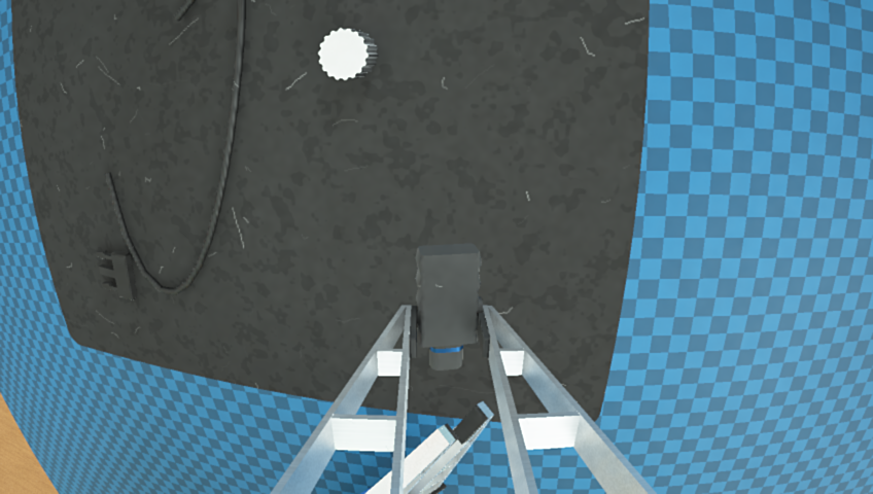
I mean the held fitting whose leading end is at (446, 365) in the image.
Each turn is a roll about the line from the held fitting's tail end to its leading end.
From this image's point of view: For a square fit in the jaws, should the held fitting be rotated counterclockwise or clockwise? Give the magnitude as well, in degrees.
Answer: Clockwise, 8.8°
